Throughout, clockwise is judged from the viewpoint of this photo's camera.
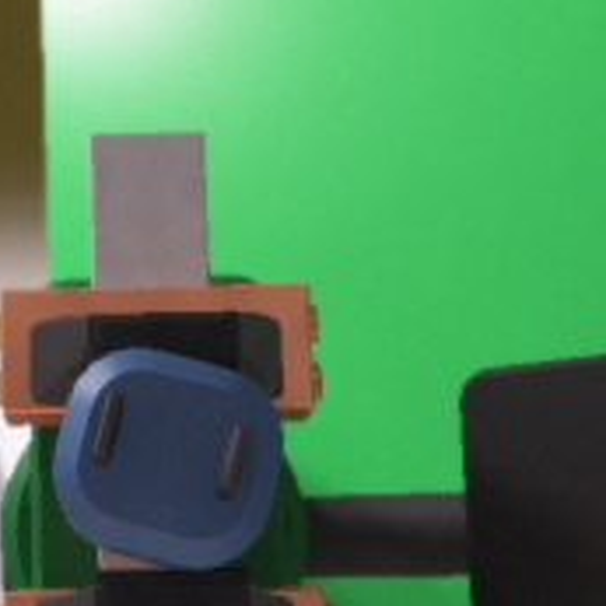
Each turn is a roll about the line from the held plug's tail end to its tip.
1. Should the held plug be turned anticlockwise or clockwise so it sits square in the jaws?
anticlockwise

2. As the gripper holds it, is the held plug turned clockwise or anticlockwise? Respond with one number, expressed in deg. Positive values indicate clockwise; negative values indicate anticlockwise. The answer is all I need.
16
